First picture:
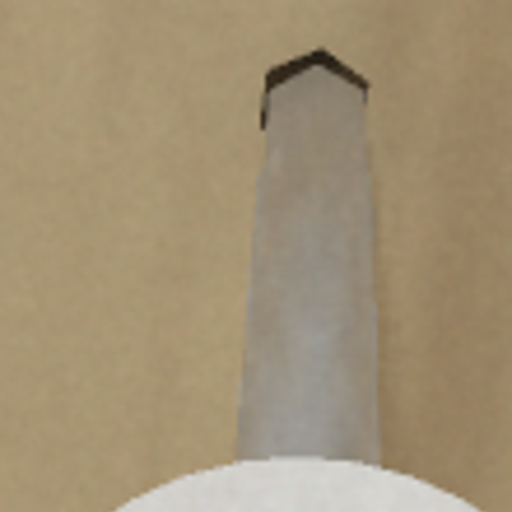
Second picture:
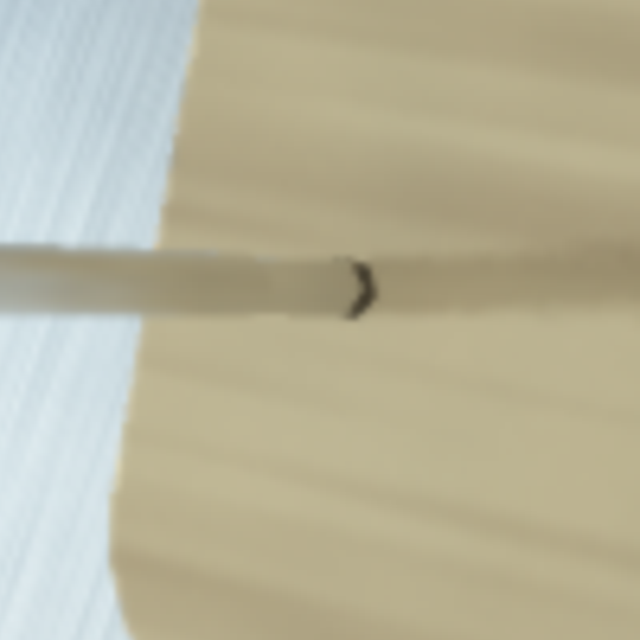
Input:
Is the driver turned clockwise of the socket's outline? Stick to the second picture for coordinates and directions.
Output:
No.

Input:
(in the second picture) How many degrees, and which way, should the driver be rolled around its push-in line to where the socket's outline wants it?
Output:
7° clockwise.

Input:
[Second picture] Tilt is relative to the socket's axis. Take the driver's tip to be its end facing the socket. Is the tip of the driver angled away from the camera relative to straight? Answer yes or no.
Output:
no
